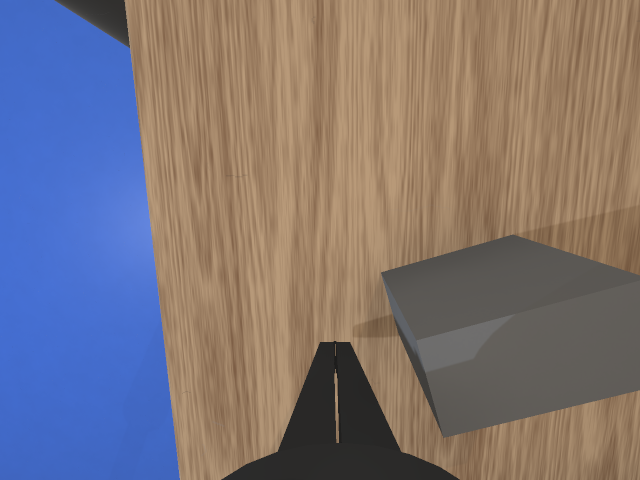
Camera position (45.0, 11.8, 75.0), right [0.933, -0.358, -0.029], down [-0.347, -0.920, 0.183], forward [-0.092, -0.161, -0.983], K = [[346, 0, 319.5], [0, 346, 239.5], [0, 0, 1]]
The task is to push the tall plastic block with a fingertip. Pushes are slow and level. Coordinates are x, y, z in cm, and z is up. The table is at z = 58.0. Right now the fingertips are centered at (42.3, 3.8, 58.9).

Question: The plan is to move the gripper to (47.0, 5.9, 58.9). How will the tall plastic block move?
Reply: It slides, and turns clockwise by about 20° (seen from above).

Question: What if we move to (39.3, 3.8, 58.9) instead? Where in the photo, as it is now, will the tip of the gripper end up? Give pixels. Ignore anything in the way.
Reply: (280, 365)

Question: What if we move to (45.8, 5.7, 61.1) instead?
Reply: (397, 305)

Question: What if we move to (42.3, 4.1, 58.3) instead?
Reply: (332, 335)

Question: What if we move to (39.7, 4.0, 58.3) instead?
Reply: (287, 354)
